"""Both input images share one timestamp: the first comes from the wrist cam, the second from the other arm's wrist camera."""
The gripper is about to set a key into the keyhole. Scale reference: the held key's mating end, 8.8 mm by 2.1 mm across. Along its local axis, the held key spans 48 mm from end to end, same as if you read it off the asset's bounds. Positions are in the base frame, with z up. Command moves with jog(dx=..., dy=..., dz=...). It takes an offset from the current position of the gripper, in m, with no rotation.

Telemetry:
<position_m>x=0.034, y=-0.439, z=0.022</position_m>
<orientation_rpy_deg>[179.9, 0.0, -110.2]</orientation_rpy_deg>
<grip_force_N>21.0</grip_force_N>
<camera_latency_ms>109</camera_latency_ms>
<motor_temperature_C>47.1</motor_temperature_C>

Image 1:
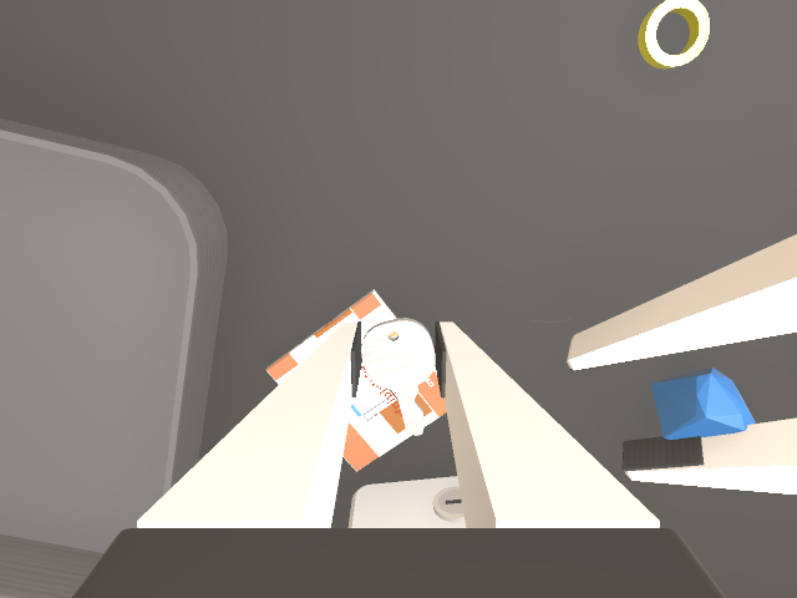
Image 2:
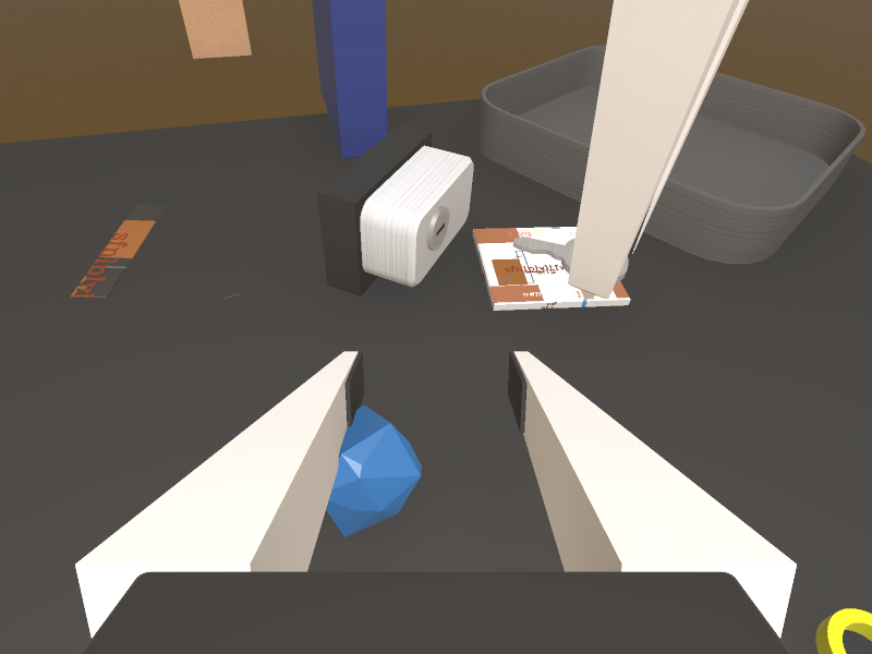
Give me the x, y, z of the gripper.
x=0.034, y=-0.439, z=0.022
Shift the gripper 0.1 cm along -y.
jog(dx=0.000, dy=-0.001, dz=0.000)
